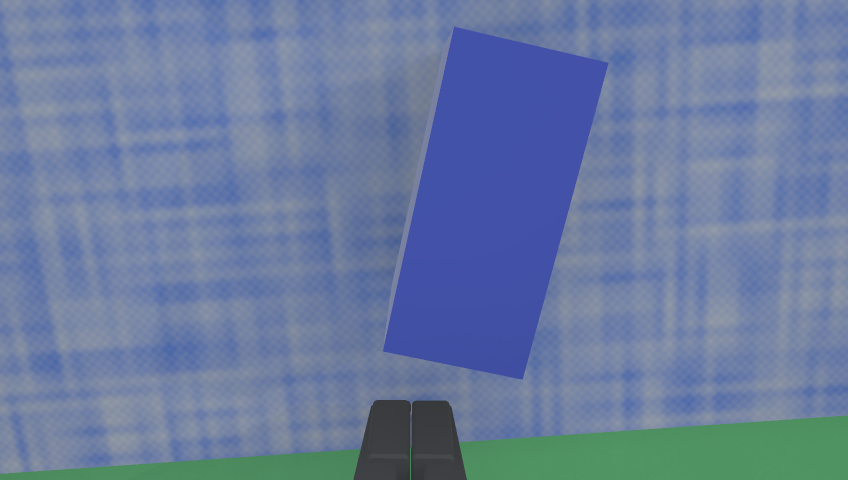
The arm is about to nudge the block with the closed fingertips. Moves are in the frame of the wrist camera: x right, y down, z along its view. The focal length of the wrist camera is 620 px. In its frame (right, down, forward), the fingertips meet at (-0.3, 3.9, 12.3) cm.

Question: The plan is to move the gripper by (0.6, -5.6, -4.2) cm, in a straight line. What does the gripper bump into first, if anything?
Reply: The block

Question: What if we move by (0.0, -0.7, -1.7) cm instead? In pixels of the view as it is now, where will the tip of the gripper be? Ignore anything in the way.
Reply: (408, 431)

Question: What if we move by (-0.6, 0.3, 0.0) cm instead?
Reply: (378, 450)

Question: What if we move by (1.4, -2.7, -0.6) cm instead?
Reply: (483, 305)
